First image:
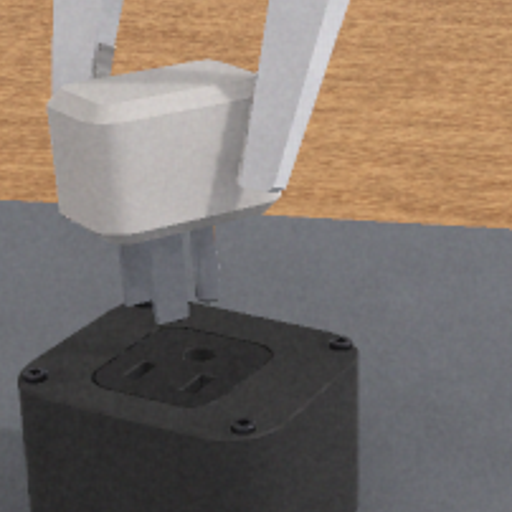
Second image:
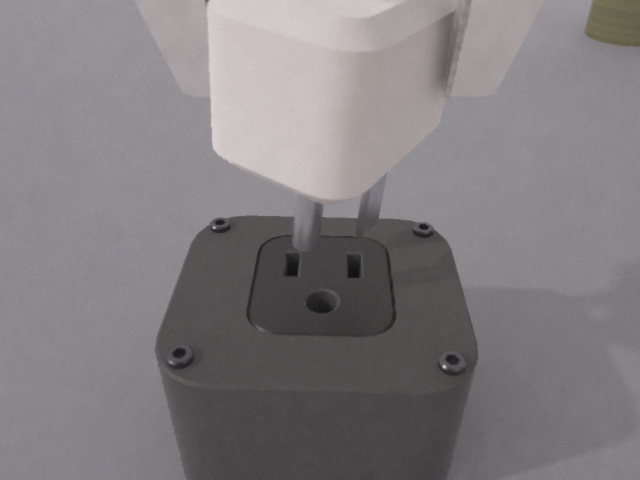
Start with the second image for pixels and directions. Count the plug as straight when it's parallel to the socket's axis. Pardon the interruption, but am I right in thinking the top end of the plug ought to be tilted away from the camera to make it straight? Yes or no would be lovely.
Yes
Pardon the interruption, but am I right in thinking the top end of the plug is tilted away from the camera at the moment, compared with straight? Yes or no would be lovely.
No
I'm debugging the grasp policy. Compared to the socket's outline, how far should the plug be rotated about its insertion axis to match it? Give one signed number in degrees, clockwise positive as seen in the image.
-30°
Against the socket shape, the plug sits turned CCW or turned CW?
CW
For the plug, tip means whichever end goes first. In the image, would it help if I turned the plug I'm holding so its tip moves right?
Yes
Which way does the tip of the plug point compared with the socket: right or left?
Left
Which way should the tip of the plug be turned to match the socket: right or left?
Right
